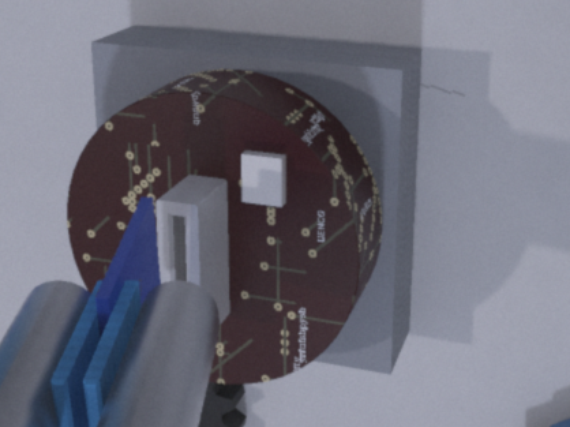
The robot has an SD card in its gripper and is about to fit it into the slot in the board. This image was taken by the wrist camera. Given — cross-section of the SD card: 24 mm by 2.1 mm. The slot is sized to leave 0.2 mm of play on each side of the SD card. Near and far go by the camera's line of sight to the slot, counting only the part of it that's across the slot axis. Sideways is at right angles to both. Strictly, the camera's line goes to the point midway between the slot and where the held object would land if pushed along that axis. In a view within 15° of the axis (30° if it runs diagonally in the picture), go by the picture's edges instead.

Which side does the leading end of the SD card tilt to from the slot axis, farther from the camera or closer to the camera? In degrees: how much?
Farther, 7 degrees

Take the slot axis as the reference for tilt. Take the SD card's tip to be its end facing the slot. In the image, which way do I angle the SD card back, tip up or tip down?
Tip down

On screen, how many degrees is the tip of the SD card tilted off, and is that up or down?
15°, up
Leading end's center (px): (152, 254)
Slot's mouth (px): (179, 275)
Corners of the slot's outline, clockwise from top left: (171, 216), (183, 218), (187, 332), (175, 330)
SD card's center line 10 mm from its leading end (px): (141, 284)
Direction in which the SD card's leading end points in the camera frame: [0.00, -0.37, 0.93]
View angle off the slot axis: 38 degrees
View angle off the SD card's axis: 33 degrees
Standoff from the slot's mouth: 6.5 mm
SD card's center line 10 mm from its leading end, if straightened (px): (125, 278)
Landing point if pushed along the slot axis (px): (168, 239)
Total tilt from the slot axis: 16 degrees
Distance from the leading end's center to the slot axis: 7.5 mm
